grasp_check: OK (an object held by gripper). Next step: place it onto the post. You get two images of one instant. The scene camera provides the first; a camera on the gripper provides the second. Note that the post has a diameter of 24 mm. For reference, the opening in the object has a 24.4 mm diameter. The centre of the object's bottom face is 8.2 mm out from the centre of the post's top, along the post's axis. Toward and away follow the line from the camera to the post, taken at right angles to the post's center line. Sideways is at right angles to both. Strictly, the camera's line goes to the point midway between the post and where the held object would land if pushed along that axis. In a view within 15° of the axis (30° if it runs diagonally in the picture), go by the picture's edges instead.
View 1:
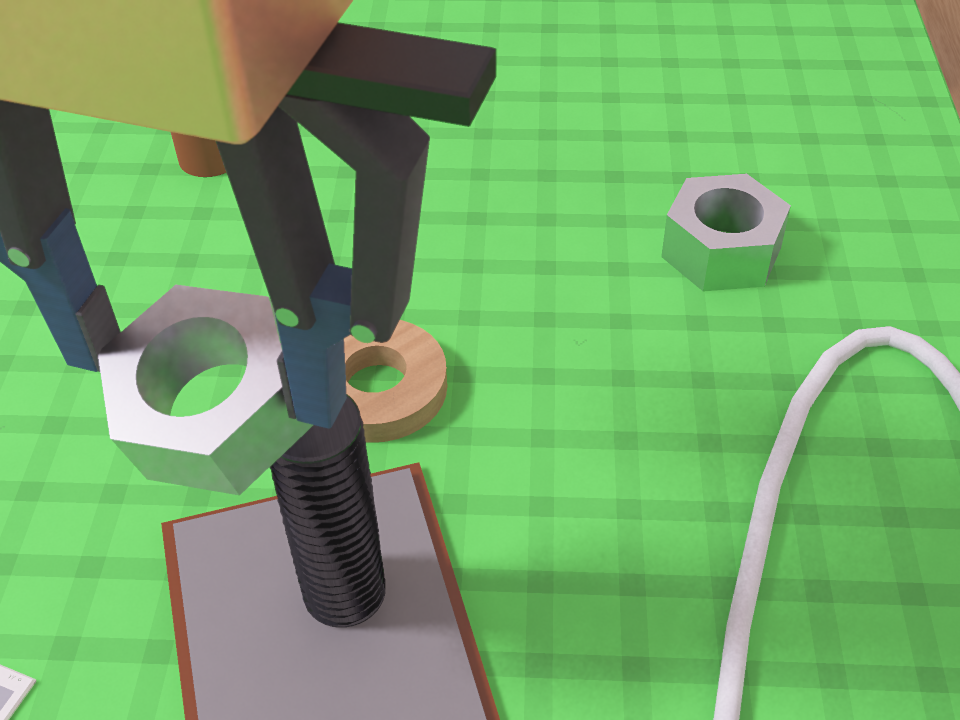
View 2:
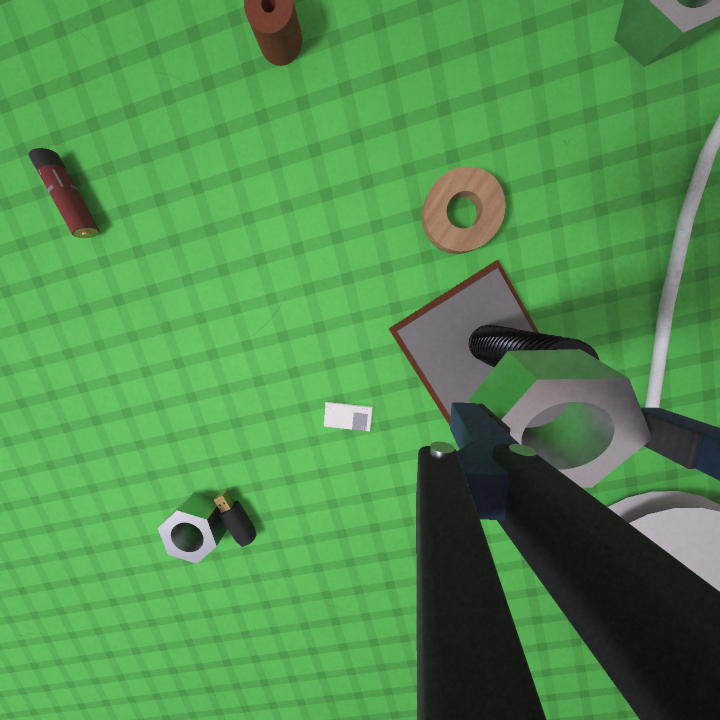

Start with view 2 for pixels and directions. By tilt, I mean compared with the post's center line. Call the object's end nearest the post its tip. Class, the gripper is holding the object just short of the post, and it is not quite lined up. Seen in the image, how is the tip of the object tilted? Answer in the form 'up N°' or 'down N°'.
up 13.1°
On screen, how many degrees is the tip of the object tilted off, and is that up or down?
13.1°, up
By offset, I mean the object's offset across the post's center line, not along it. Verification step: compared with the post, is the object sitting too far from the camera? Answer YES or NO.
NO
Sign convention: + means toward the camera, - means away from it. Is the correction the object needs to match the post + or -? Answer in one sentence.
The correction is -.
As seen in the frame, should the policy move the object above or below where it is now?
Above
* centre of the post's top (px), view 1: (311, 420)
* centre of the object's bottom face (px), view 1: (222, 411)
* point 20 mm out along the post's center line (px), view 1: (299, 362)
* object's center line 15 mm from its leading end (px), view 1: (200, 378)
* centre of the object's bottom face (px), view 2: (532, 399)
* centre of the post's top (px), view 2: (569, 370)
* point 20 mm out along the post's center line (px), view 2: (614, 385)
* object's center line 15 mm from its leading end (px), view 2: (556, 425)
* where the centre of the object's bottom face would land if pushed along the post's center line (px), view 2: (520, 392)
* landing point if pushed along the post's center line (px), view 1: (228, 433)
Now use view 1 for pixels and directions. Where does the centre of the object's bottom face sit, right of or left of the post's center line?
left
